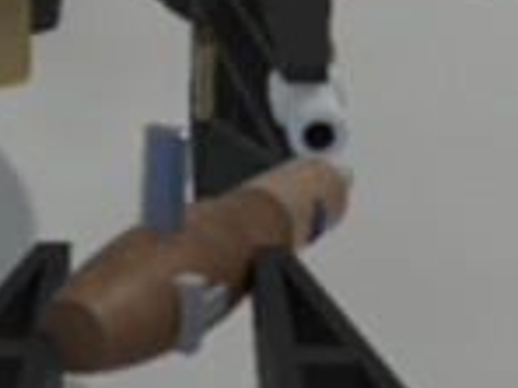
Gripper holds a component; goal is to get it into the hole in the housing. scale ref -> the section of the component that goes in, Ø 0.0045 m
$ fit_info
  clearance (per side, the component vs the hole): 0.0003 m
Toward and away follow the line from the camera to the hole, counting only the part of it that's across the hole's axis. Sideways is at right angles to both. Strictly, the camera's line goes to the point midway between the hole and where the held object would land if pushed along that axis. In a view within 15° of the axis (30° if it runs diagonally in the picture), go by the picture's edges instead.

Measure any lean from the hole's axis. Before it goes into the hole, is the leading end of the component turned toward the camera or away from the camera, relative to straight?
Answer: away
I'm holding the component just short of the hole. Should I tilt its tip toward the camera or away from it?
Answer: Toward the camera.
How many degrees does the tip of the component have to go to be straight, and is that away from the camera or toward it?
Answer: 21°, toward the camera
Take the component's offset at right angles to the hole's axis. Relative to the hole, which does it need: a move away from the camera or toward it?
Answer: away
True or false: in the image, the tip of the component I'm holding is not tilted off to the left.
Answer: True
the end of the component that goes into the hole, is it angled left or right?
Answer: right
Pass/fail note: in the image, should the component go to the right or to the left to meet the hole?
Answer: To the left
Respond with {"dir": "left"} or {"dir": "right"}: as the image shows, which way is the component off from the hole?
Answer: {"dir": "right"}
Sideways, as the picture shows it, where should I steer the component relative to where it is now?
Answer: Further left
